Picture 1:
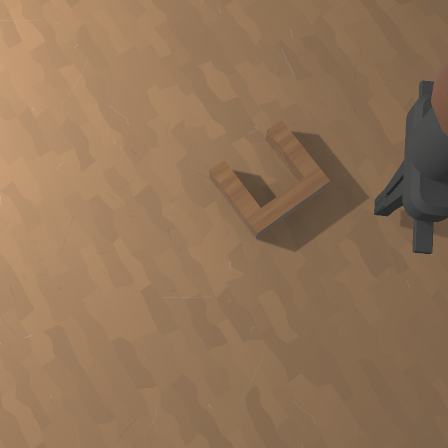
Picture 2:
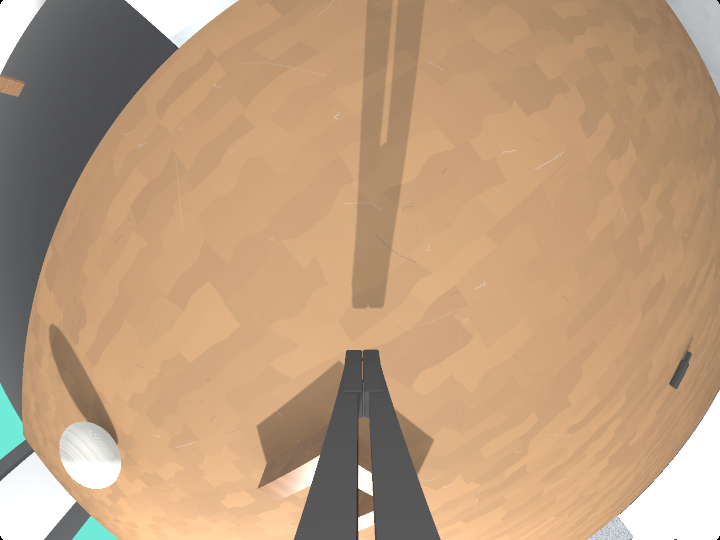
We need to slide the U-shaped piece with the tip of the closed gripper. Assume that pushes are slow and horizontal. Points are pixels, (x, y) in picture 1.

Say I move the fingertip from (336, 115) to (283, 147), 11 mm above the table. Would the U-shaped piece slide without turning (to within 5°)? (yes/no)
no
